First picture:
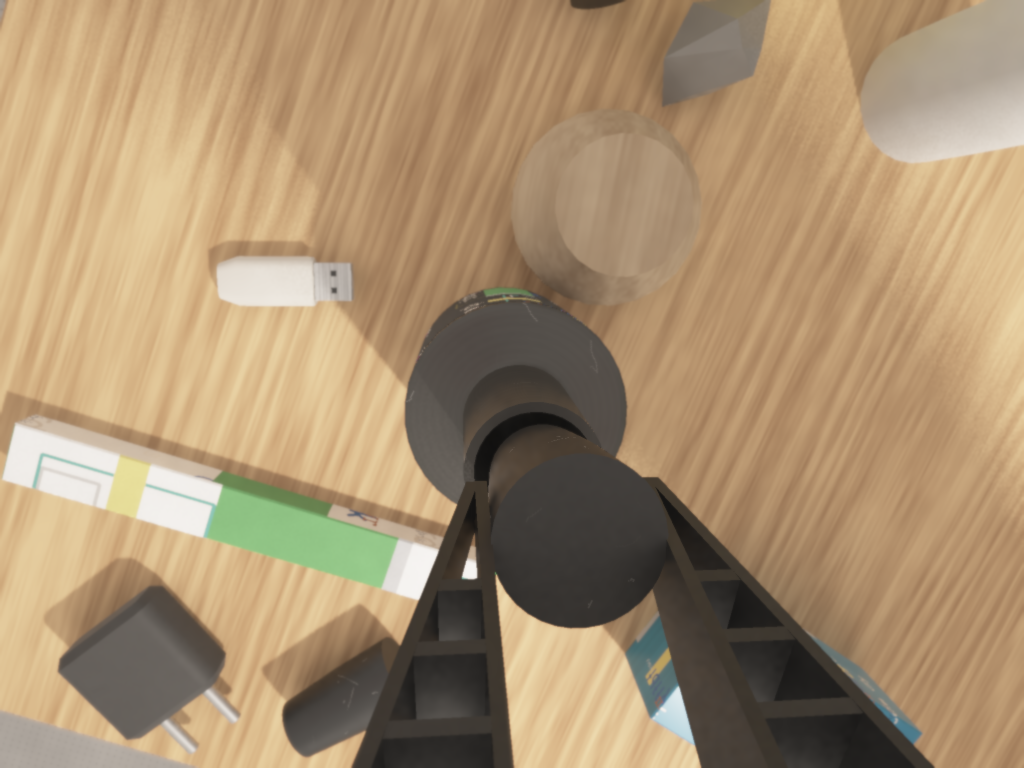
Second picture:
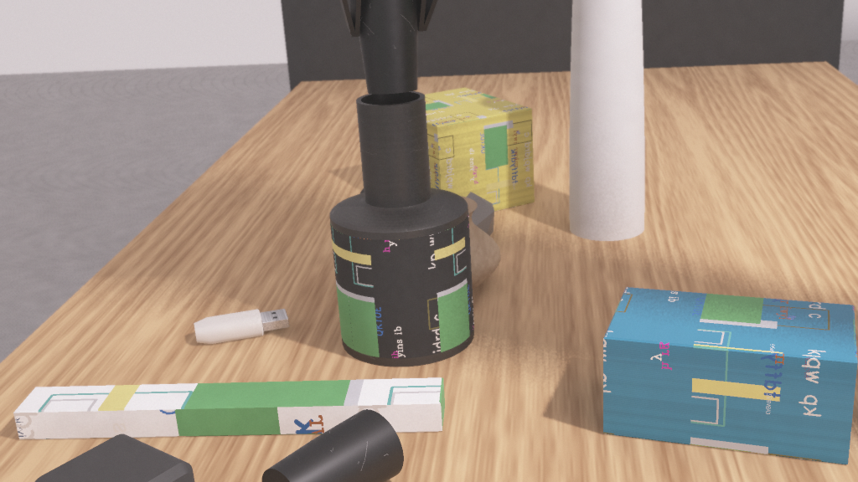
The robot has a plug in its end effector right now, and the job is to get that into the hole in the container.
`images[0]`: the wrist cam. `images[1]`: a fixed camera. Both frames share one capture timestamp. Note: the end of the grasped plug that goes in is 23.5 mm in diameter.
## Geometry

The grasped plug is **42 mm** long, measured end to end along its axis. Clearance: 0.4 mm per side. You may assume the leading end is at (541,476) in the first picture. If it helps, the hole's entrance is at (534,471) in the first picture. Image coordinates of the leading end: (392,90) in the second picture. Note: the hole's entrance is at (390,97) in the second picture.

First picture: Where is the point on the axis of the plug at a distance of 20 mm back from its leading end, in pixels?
(557,502)
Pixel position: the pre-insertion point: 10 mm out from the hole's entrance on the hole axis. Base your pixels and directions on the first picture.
(540,488)
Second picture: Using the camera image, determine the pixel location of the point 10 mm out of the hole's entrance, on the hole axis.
(388,73)
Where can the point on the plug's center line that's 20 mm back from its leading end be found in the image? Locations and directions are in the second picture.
(388,41)
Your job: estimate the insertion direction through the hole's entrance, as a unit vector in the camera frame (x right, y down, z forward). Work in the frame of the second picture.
[0.06, 0.94, 0.35]
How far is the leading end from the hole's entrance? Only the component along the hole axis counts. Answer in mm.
2.8 mm
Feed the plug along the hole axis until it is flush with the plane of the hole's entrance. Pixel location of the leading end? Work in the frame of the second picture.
(393,97)
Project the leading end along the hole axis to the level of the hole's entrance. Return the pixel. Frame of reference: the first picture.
(540,471)
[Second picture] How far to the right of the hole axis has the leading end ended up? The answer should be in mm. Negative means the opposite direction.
1.1
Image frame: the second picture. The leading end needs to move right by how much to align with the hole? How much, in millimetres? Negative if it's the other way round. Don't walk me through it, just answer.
-1.1
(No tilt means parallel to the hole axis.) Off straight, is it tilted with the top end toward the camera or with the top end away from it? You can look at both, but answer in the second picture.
Top away
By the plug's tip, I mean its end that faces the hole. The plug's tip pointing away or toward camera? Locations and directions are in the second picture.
toward
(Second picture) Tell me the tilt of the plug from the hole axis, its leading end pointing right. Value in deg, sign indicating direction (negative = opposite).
0.2
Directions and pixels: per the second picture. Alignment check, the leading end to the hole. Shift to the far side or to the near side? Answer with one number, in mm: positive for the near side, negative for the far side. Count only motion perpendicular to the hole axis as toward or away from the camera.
0.1
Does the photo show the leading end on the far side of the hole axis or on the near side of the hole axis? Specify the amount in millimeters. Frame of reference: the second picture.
0.1 mm to the far side
